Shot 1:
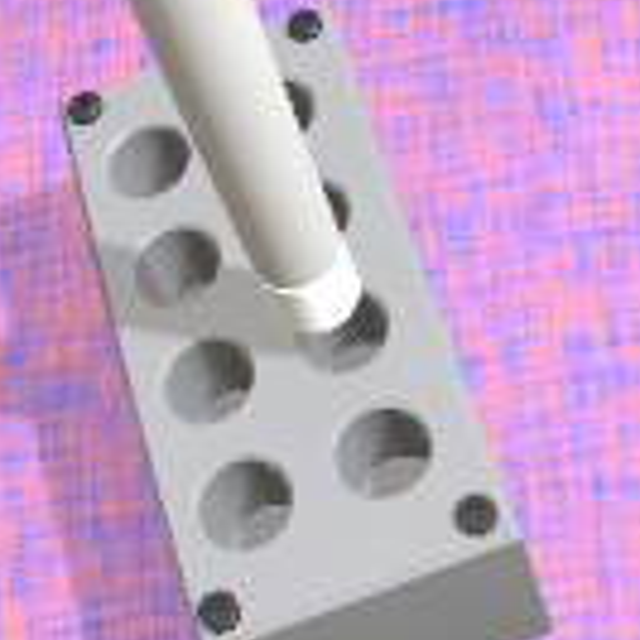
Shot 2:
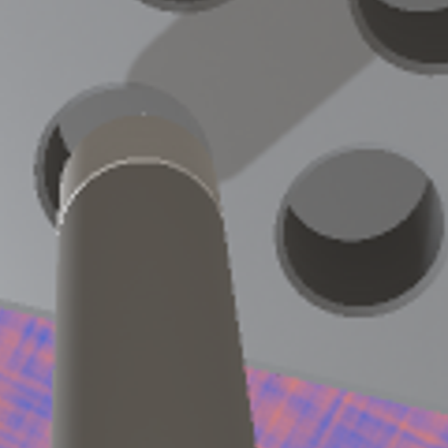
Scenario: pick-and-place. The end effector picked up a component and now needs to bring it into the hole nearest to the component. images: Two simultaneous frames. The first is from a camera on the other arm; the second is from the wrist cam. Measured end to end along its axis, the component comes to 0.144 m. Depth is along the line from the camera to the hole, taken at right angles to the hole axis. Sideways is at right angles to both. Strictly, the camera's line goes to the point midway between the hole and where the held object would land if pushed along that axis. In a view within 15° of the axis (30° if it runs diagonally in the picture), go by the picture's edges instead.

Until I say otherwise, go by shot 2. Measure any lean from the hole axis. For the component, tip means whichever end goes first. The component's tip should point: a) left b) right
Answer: b
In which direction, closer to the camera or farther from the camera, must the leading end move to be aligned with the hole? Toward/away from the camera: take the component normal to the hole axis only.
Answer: farther
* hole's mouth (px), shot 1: (339, 328)
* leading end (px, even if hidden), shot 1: (317, 298)
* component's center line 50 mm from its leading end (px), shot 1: (236, 110)
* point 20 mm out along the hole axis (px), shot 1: (313, 269)
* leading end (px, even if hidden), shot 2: (138, 191)
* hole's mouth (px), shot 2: (123, 173)
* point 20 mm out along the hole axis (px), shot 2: (113, 241)
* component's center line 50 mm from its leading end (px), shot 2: (150, 411)
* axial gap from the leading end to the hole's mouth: 9.1 mm
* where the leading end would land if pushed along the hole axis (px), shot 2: (142, 162)
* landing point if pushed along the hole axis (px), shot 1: (329, 323)
